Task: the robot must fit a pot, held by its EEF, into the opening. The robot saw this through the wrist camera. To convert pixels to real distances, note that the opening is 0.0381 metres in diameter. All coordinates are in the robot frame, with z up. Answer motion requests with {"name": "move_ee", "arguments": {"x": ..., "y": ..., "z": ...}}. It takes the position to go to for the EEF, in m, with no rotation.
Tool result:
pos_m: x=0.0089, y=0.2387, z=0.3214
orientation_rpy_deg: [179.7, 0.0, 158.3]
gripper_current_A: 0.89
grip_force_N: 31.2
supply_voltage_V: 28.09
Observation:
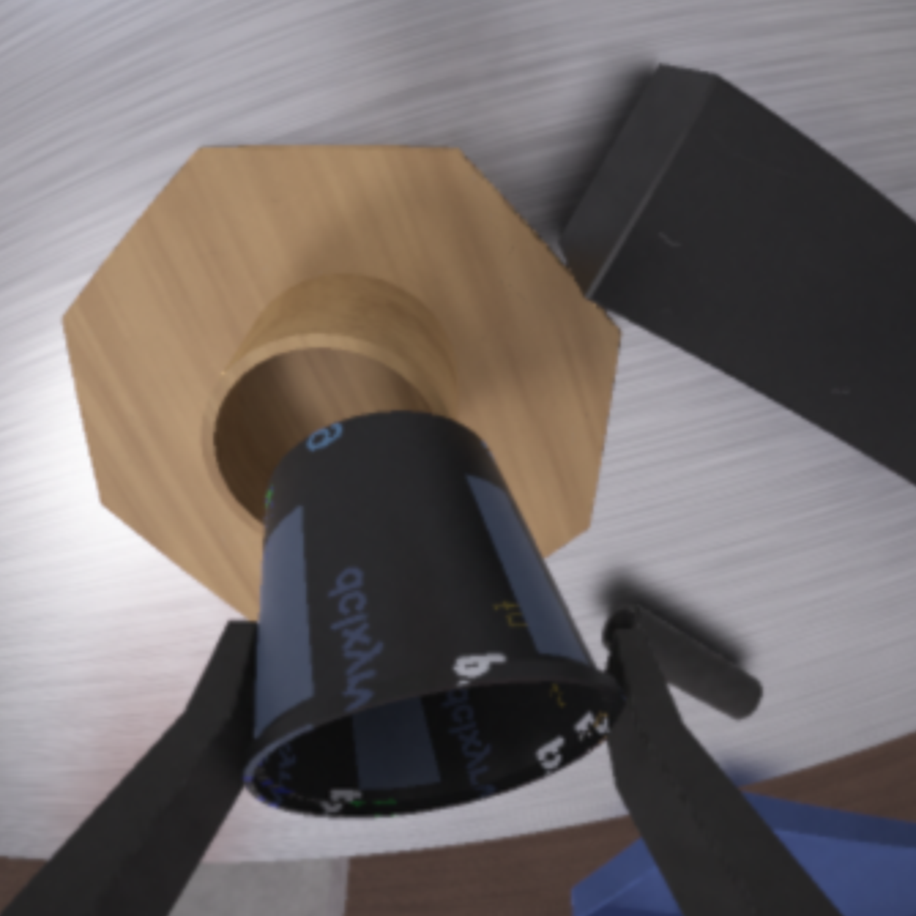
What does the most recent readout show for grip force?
31.2 N
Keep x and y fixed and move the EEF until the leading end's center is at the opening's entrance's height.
{"name": "move_ee", "arguments": {"x": 0.0089, "y": 0.2387, "z": 0.3148}}
